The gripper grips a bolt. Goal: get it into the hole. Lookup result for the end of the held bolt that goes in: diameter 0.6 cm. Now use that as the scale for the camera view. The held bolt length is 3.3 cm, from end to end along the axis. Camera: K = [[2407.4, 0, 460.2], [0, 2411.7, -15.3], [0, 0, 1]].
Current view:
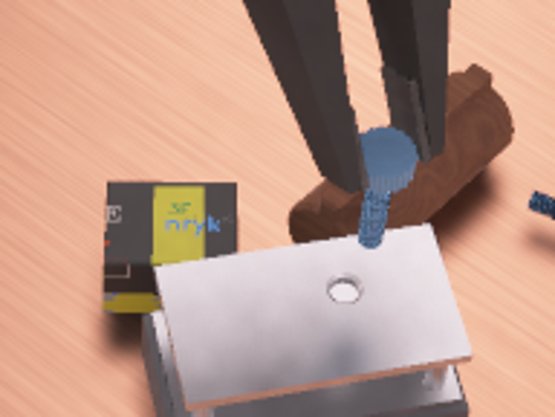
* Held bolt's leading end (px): [370, 239]
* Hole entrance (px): [344, 288]
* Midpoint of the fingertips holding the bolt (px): [383, 167]
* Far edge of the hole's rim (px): [347, 275]
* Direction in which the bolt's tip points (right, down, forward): [-0.13, 0.66, 0.74]
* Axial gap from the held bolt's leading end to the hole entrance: 20 mm
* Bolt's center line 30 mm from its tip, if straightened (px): [383, 160]
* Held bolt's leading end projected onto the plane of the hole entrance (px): [361, 287]
